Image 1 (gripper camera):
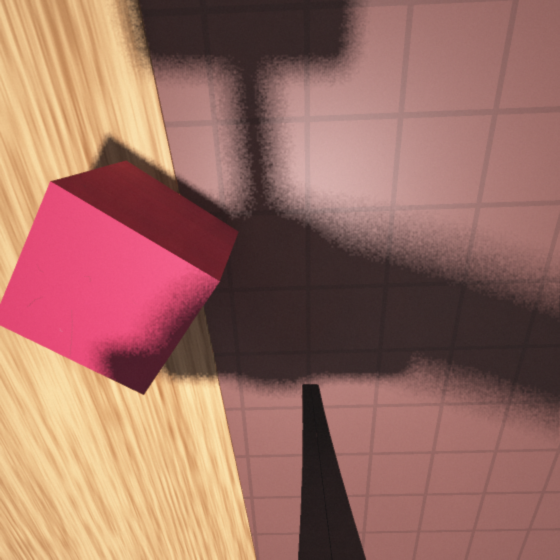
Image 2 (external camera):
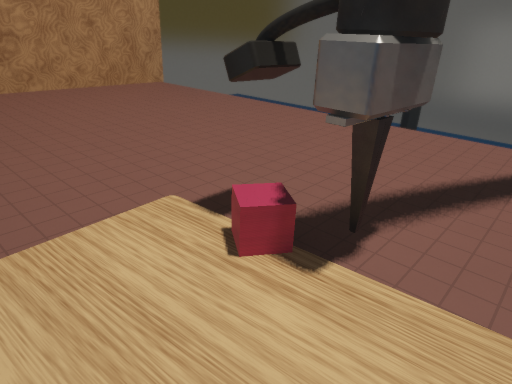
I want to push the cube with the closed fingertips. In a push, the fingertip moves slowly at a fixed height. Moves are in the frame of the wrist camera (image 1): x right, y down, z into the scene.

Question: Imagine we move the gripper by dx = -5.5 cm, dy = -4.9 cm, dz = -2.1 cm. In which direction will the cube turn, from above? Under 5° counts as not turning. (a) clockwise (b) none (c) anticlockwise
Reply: b

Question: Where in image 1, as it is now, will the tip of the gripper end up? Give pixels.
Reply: [164, 271]

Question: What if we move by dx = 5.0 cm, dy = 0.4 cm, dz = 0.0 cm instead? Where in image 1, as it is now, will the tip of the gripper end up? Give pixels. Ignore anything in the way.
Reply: [428, 398]

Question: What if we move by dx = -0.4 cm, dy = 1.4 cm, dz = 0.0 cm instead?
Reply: [300, 421]

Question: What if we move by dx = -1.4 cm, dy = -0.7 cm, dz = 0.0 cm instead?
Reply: [276, 371]
